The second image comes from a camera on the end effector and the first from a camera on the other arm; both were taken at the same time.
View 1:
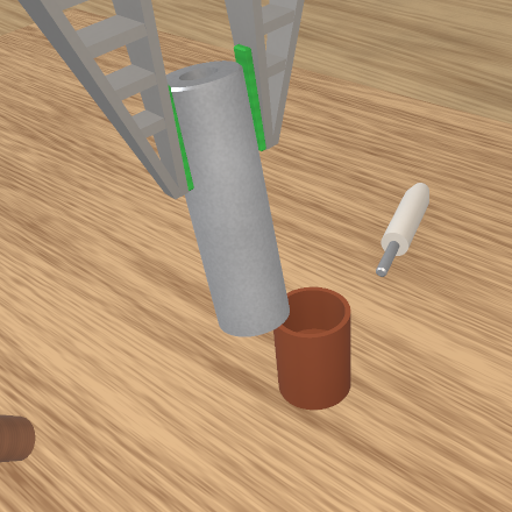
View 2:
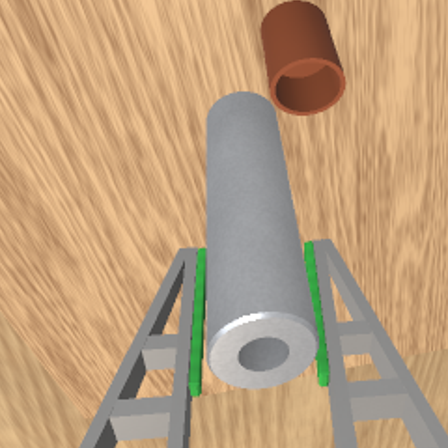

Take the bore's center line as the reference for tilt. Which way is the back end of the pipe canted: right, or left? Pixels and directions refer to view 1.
It's canted left.

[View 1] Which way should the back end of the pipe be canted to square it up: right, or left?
It should be canted right.

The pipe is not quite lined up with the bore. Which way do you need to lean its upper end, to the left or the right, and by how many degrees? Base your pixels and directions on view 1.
To the right, 6°

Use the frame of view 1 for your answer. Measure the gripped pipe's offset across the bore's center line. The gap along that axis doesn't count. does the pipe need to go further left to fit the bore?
no

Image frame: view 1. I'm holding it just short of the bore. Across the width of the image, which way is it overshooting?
To the left.

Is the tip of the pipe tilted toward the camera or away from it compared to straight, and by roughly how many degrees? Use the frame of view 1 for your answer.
Toward the camera, 7°

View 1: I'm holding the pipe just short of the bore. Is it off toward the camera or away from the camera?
It's off toward the camera.
